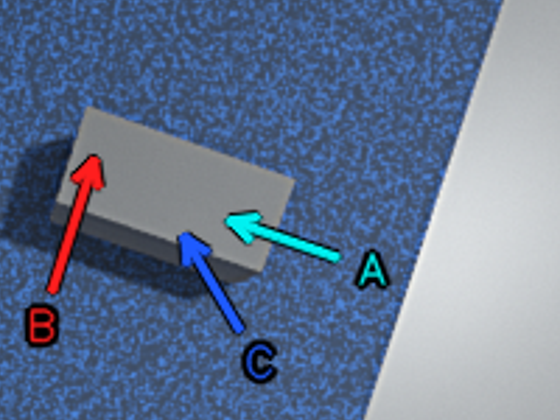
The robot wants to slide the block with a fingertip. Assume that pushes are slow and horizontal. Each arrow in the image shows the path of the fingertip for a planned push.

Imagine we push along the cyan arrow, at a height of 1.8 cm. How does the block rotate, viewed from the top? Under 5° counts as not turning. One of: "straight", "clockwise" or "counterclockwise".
straight
